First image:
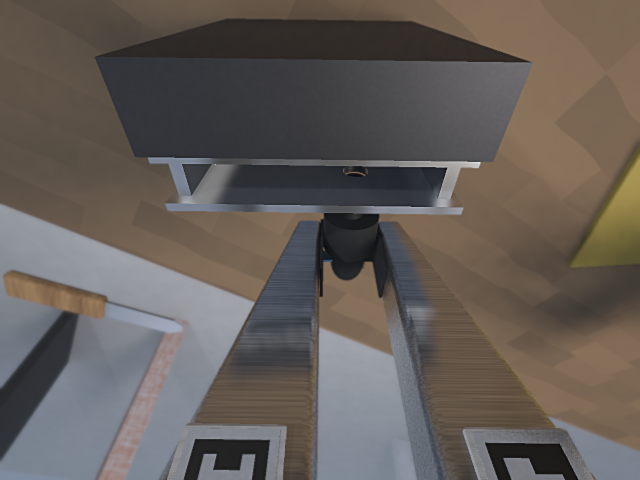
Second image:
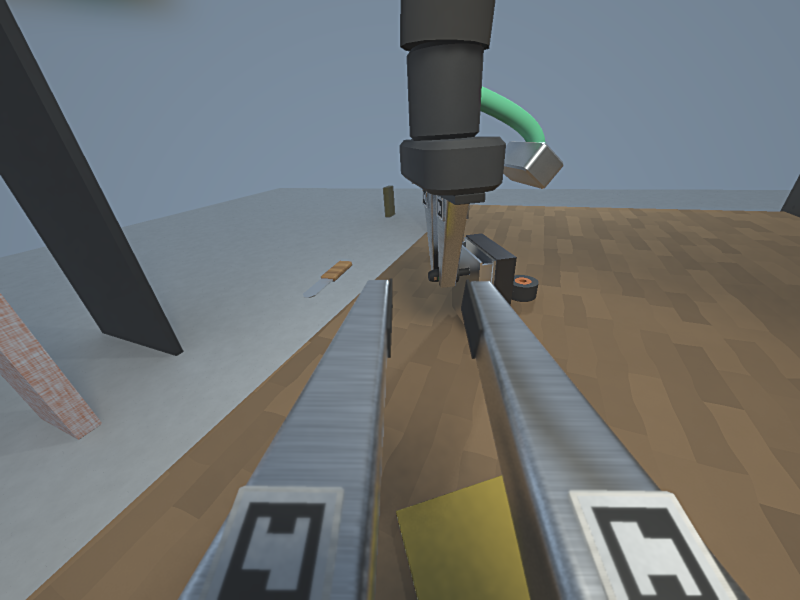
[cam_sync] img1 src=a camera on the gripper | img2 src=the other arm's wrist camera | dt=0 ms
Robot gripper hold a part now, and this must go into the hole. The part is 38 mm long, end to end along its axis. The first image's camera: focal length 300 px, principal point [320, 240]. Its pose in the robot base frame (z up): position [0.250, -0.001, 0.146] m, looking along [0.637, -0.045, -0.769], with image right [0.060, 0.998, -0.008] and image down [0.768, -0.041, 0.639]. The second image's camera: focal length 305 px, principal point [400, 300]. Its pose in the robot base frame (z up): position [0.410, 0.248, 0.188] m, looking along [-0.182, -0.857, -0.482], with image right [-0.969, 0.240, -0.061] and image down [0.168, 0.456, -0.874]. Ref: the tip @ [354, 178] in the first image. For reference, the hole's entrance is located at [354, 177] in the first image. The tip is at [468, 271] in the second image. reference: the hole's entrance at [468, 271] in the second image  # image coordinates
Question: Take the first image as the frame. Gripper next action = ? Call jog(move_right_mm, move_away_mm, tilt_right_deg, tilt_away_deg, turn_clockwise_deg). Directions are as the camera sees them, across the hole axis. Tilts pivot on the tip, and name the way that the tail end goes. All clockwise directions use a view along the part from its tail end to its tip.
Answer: jog(0.0, 0.0, 0, 0, 0)
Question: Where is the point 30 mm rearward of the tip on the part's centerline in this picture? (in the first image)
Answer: [347, 255]
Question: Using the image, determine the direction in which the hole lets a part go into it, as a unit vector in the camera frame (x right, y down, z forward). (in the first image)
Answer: [0.01, -0.77, -0.64]
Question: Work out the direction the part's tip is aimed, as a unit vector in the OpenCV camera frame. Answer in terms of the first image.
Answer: [0.01, -0.77, -0.64]
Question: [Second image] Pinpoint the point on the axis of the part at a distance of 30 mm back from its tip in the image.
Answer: [437, 275]
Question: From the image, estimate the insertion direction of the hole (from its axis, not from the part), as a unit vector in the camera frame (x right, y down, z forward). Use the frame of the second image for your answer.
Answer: [0.98, -0.14, 0.12]
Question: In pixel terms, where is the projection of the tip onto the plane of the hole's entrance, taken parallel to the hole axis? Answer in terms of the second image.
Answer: [468, 271]
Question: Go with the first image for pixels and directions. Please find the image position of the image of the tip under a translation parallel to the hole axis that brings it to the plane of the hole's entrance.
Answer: [354, 177]
